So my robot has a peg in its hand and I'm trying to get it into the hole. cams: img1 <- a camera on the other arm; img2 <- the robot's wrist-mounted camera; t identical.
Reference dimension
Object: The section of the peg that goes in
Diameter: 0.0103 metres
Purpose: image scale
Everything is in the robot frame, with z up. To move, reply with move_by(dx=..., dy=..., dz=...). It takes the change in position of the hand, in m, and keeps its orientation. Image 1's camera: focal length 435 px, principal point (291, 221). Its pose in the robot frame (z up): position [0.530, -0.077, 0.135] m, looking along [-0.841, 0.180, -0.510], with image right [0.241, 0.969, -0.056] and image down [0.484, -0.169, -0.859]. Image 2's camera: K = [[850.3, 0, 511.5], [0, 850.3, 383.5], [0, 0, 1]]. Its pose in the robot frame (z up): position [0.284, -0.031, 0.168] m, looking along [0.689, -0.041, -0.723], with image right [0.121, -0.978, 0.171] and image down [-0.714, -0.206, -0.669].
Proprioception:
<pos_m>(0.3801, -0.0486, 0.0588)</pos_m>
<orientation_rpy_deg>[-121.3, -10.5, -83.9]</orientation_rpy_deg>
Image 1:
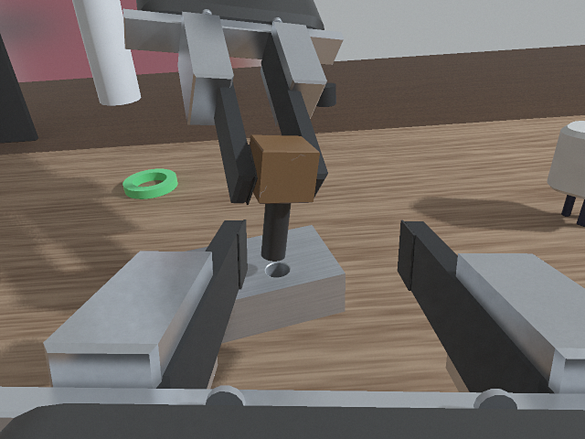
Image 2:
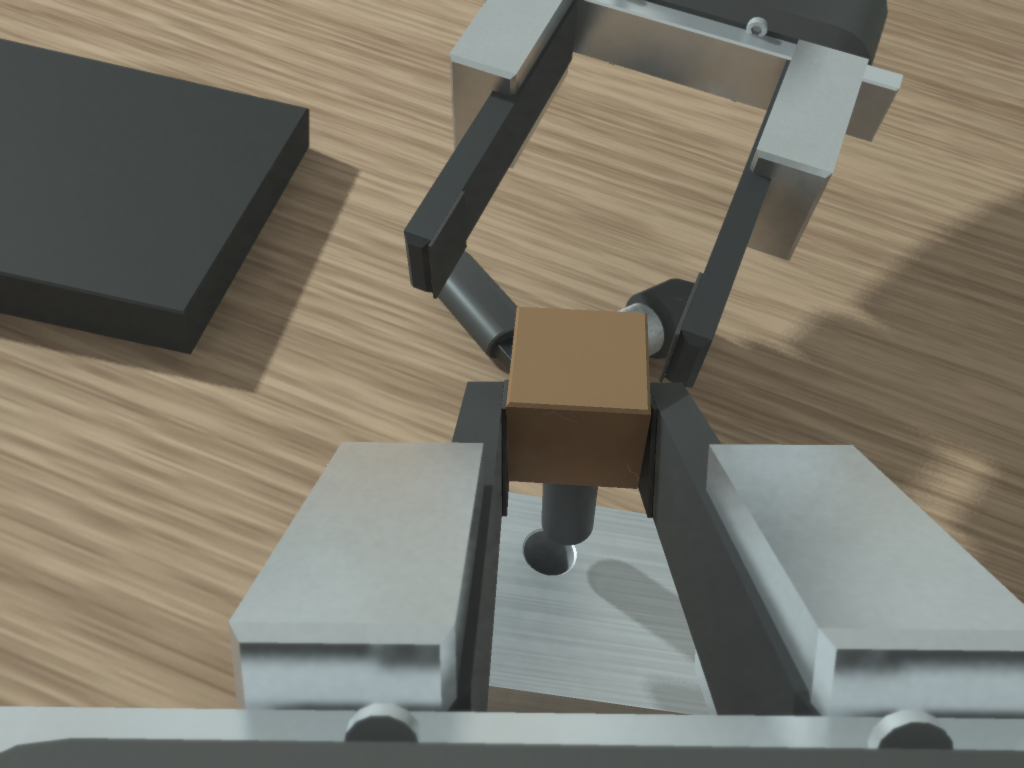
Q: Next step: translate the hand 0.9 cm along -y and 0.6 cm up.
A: move_by(dx=0.0000, dy=-0.0090, dz=0.0060)

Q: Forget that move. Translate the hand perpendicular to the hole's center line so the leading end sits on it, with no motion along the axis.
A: move_by(dx=-0.0015, dy=0.0016, dz=0.0000)
